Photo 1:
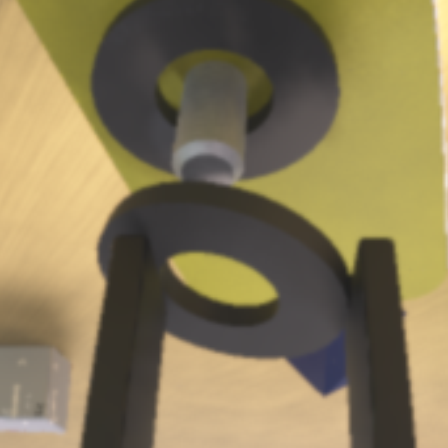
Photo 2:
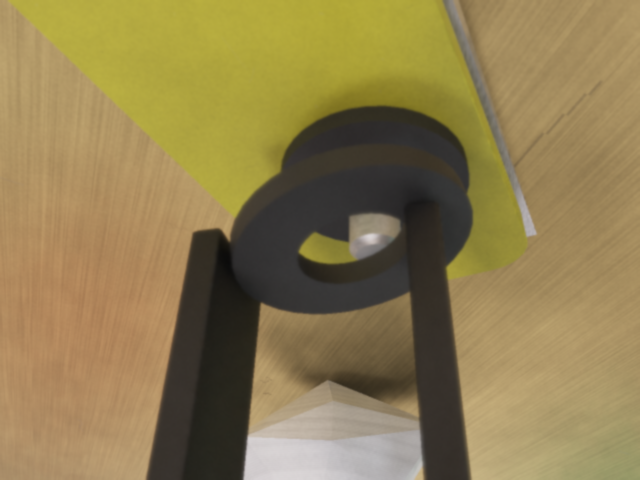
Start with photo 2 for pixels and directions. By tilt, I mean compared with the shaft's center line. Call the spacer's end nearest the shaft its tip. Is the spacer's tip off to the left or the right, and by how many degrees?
The left, 12.5°
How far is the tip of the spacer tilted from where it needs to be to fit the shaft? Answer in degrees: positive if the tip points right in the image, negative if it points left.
-12.5°
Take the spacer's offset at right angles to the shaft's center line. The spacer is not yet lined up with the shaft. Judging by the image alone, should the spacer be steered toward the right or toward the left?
Toward the right
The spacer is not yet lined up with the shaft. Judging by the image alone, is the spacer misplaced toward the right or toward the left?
Toward the left
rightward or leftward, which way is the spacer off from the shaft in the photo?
leftward
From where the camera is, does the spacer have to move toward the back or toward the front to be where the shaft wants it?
back
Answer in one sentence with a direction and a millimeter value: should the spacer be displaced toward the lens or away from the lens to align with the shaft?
It should be displaced 15.6 mm away from the lens.
